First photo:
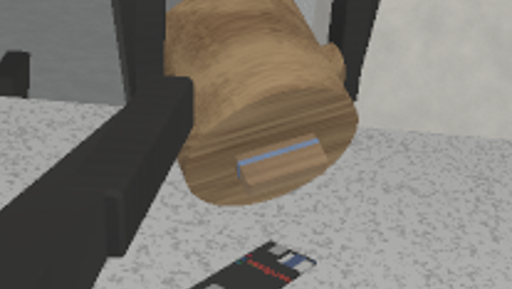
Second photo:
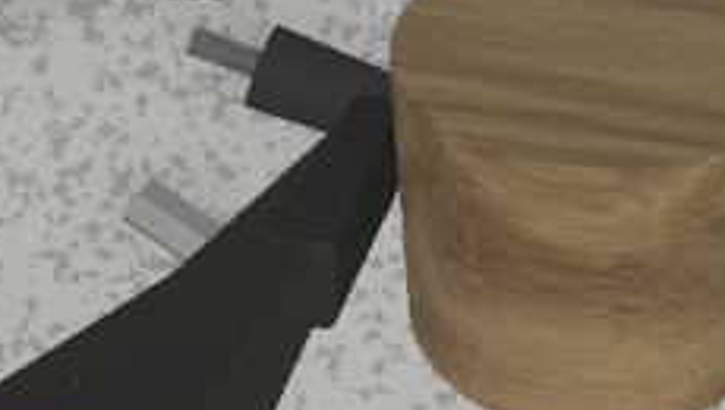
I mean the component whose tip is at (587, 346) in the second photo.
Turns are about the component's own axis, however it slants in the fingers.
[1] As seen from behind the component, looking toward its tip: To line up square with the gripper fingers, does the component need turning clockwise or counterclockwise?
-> Counterclockwise

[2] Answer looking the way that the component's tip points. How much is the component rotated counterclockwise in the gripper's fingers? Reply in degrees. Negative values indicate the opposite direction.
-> -8.3

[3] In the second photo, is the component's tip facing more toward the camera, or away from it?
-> Away

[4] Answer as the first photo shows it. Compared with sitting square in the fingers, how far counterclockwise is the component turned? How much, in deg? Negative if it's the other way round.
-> 8.3
